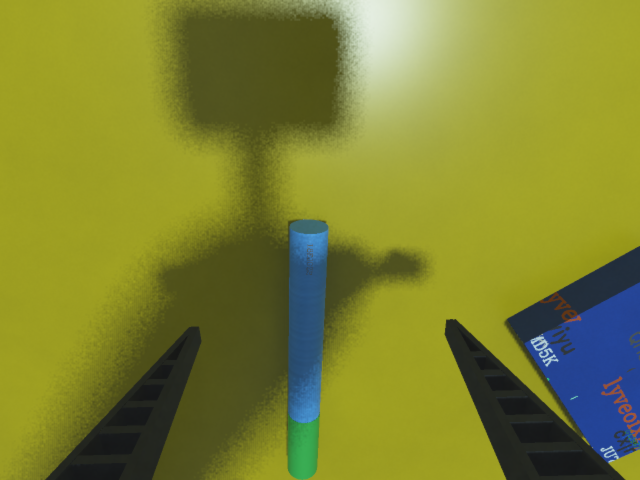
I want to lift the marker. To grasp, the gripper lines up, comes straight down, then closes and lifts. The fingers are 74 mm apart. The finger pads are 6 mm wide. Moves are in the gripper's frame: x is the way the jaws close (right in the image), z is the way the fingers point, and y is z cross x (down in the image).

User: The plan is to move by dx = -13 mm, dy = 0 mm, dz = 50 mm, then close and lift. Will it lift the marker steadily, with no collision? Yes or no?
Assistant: No
